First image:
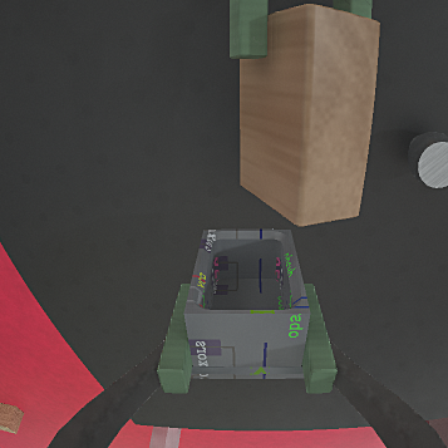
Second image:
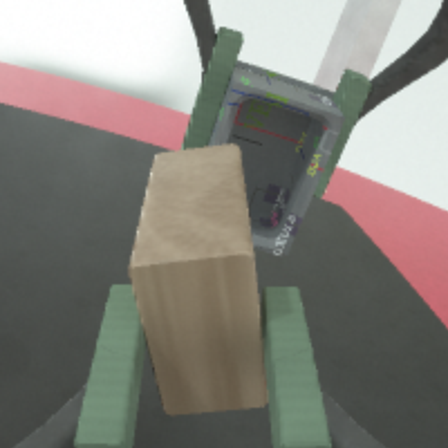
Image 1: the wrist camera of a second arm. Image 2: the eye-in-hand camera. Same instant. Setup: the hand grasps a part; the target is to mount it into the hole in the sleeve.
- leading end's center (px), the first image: (295, 198)
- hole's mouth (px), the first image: (247, 263)
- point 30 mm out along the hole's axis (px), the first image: (247, 158)
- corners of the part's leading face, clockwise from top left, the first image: (240, 185), (292, 178), (358, 216), (298, 227)
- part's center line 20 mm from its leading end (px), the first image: (299, 127)
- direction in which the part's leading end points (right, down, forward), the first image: [0.00, 0.78, 0.63]
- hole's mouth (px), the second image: (262, 174)
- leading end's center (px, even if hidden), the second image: (205, 213)
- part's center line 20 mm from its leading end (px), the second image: (205, 255)
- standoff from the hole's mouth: 17.1 mm
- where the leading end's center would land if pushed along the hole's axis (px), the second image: (206, 184)
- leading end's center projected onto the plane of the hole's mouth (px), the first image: (291, 250)

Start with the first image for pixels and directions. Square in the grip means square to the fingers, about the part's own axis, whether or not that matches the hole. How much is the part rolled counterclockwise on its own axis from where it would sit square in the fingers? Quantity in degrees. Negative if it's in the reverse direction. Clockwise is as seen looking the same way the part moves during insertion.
8

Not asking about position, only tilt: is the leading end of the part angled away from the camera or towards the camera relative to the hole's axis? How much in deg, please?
0°

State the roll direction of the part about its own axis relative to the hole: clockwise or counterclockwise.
counterclockwise

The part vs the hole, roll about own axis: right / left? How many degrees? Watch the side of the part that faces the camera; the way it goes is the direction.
25° right

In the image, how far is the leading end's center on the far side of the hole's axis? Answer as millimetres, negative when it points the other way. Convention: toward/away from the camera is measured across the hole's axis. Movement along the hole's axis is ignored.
8.2

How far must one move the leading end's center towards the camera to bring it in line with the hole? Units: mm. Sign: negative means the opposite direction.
8.2

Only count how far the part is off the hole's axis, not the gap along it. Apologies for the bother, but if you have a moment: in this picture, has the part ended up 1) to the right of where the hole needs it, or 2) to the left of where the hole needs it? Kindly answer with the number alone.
1

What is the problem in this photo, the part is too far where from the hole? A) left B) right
B

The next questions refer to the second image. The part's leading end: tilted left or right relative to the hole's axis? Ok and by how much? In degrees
0°
